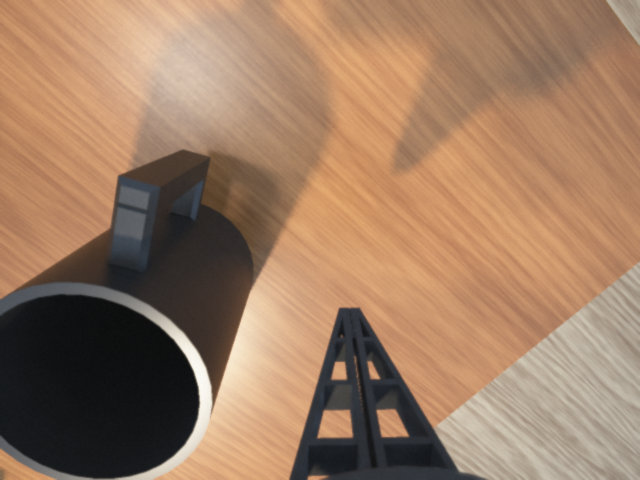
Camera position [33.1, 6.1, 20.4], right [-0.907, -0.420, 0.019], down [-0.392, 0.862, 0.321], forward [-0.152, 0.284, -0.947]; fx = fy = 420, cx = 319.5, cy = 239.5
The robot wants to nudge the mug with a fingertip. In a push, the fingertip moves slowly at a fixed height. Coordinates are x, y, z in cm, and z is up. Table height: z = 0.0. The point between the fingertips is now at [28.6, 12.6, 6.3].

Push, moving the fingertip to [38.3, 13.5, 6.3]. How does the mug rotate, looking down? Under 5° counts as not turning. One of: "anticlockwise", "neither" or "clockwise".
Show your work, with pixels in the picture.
The push goes from [349, 316] to [87, 235].
In the picture, it goes mostly left.
The center of mass is at [156, 294]. Projected to the push's height, it's at [137, 318].
The push's line passes above the center of mass.
Pushing left, above the center of mass, turns it counterclockwise.
Answer: anticlockwise

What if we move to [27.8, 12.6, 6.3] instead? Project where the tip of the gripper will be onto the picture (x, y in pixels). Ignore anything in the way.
[366, 323]

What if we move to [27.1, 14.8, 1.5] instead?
[348, 316]

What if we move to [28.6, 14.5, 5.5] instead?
[327, 343]
